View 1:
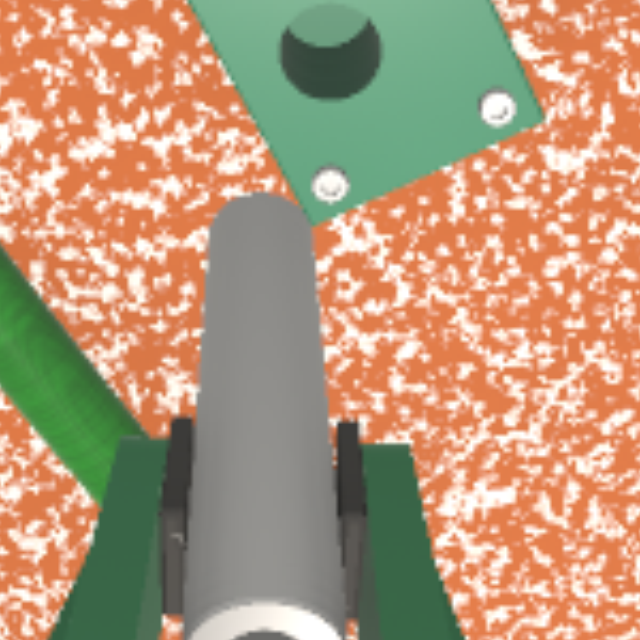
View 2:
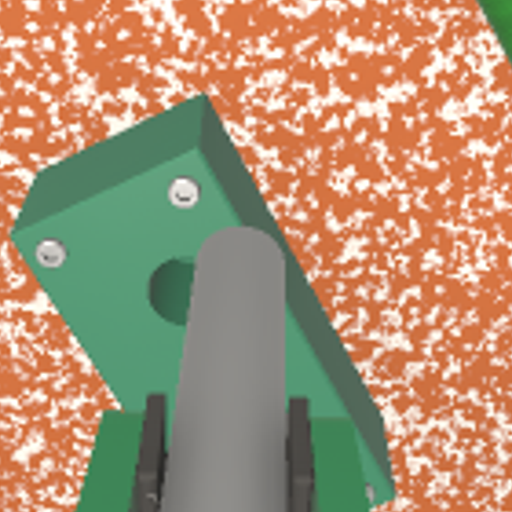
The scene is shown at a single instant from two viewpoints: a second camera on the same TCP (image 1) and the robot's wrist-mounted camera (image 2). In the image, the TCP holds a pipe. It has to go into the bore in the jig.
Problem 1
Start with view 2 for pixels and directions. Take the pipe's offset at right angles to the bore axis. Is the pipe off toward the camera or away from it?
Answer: toward
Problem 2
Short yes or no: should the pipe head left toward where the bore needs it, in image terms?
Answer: Yes
